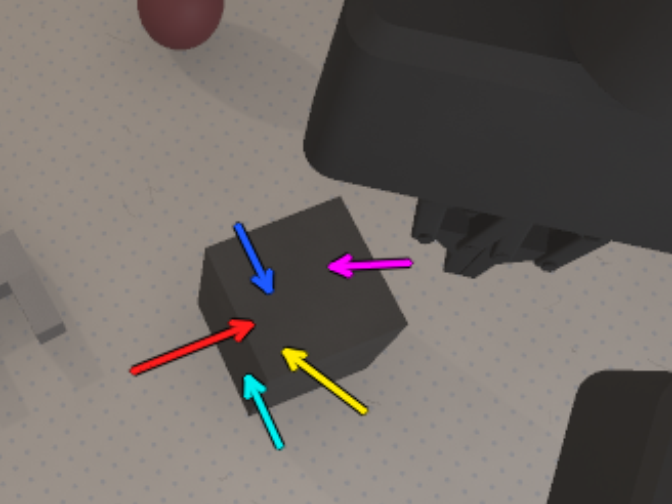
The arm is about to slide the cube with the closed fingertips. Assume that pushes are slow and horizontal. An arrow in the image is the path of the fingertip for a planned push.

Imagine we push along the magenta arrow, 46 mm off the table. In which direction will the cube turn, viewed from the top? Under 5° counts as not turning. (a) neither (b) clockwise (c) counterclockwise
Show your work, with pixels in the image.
The push goes from (408, 262) to (332, 266).
In the image, it goes mostly left.
The center of mass is at (291, 313). Projected to the push's height, it's at (297, 302).
The push's line passes above the center of mass.
Pushing left, above the center of mass, turns it counterclockwise.
Answer: c
